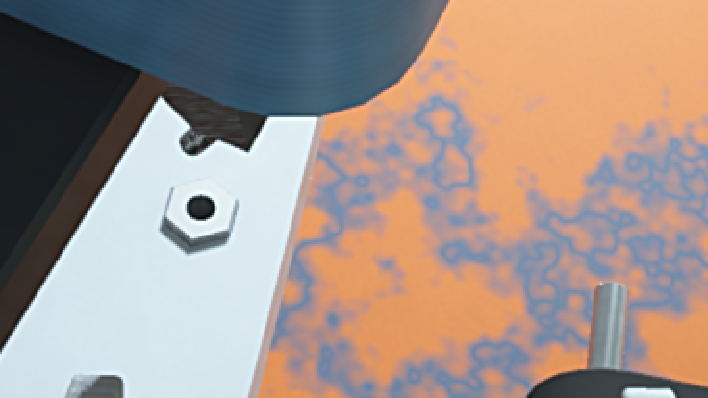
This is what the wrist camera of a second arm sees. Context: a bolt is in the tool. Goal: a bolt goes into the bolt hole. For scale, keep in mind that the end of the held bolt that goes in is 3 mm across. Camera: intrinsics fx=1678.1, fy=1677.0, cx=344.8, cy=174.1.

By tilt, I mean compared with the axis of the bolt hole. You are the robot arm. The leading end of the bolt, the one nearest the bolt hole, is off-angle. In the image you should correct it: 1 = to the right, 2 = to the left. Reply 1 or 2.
1

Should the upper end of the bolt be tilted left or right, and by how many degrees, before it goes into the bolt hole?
Left, 23 degrees

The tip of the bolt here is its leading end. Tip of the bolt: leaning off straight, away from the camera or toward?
Away

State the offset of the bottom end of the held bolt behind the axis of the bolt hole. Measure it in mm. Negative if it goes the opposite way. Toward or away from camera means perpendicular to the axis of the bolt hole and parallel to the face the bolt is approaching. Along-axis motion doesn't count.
-4

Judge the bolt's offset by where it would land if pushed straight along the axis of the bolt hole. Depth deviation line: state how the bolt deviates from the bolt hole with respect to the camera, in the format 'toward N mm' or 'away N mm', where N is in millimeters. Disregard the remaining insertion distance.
toward 4 mm

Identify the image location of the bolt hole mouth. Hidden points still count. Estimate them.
(200, 207)

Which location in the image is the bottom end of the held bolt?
(190, 144)

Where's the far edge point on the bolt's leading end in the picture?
(192, 131)

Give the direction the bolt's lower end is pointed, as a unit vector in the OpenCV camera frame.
[-0.47, 0.29, 0.83]

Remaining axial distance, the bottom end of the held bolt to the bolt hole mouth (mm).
19 mm

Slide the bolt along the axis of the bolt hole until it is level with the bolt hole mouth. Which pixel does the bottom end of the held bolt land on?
(189, 233)

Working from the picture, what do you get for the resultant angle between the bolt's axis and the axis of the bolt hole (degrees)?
26
